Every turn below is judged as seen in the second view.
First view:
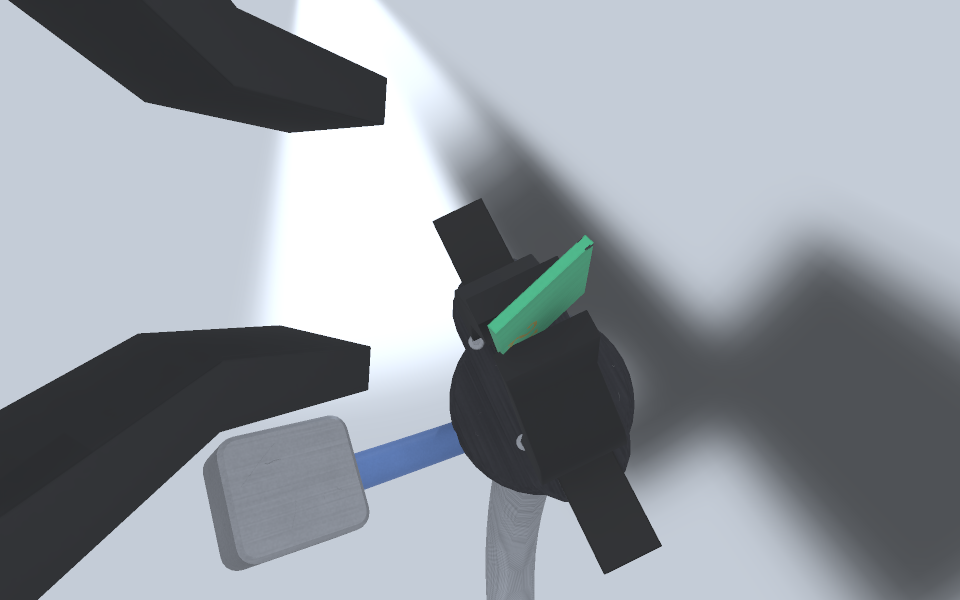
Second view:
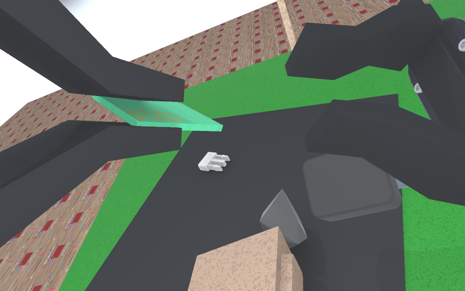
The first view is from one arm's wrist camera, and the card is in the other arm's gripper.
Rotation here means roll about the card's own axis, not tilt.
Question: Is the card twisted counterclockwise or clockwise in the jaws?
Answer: Clockwise
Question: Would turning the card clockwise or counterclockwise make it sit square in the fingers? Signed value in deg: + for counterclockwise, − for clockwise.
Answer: 18
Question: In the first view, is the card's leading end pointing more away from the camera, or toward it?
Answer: Toward
